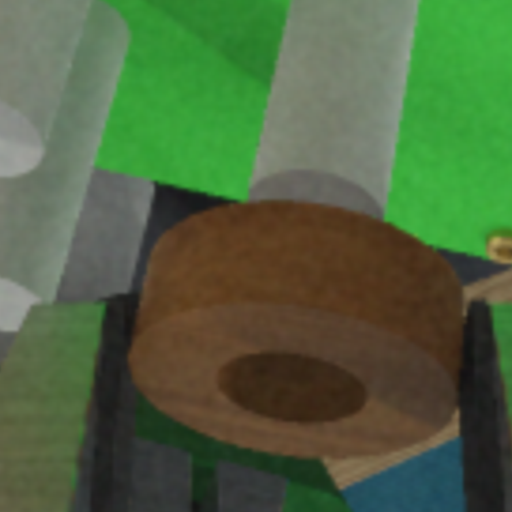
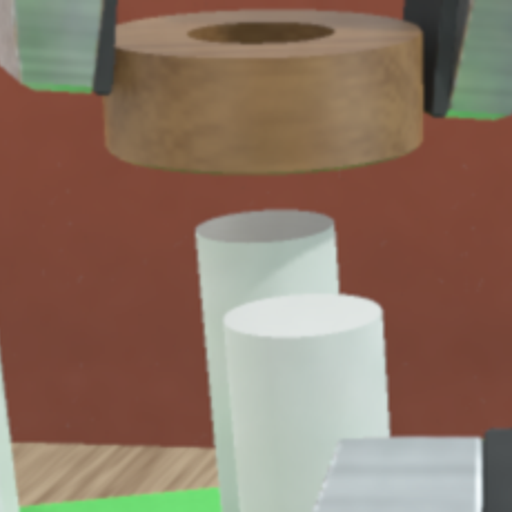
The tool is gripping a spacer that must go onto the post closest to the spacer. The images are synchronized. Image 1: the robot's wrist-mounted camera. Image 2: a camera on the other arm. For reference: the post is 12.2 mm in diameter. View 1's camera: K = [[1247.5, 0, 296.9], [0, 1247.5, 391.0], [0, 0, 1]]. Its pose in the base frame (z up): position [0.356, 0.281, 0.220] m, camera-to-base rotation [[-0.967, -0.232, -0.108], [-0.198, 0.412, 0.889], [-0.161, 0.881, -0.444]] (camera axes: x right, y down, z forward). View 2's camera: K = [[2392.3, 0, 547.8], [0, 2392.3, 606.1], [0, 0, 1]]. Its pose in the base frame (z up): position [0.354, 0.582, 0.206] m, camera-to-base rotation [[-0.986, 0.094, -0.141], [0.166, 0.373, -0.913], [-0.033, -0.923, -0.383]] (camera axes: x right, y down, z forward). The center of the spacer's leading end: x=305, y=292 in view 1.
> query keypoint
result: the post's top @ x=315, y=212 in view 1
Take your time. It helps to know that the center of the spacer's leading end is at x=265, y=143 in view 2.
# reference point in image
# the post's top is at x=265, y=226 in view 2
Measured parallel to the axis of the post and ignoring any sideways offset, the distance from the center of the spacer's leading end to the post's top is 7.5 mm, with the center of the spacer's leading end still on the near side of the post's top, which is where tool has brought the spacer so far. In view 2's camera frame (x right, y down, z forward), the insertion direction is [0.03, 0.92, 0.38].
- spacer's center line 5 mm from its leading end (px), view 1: x=298, y=342
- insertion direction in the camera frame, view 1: [0.16, -0.88, 0.44]
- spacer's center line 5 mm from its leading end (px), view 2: x=263, y=85
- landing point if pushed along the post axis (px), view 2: x=272, y=228
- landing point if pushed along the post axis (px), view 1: x=319, y=220

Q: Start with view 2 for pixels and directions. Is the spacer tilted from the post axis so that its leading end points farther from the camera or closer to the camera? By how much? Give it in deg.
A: 0 degrees

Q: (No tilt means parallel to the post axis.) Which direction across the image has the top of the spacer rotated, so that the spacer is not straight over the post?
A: Right

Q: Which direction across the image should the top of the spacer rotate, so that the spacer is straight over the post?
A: Left

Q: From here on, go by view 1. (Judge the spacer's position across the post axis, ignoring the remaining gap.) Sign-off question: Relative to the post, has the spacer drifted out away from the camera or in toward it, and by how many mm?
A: Out away from the camera, 1.1 mm

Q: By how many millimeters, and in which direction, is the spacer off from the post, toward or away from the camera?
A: 1.1 mm away from the camera
